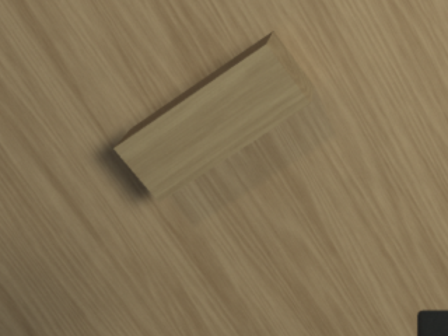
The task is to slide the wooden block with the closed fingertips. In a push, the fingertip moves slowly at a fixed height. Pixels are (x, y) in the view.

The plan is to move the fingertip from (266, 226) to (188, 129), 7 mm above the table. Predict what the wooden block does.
It slides, and turns clockwise by about 35° (seen from above).
